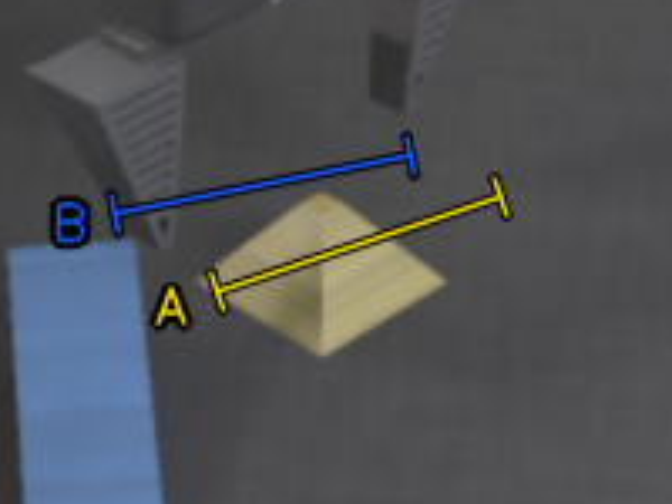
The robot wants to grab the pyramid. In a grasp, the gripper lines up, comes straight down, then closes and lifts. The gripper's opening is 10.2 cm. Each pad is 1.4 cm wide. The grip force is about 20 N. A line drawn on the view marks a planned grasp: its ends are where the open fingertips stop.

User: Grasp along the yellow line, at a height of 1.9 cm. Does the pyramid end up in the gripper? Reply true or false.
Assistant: false
